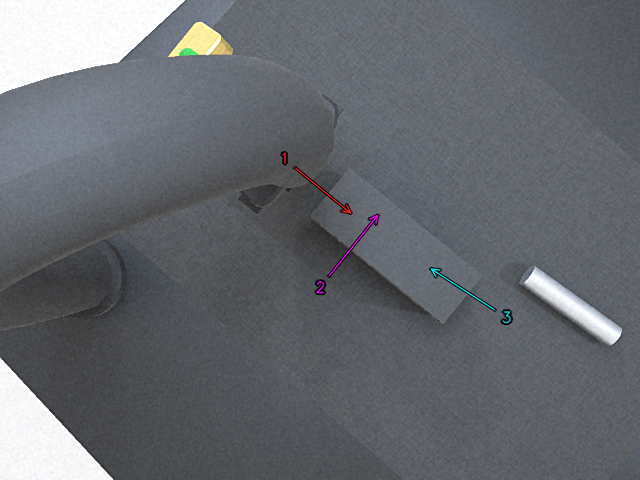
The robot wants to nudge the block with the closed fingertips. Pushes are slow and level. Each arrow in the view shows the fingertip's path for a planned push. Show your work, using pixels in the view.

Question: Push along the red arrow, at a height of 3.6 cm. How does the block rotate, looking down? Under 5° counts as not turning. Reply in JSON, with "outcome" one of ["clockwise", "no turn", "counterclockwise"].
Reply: Center of mass: [392, 245]
Path: [295, 167] to [350, 212]
Looking along the push, its line passes 0.1 cm right of the center of mass.
That leaves almost no lever to turn it.
Answer: {"outcome": "no turn"}
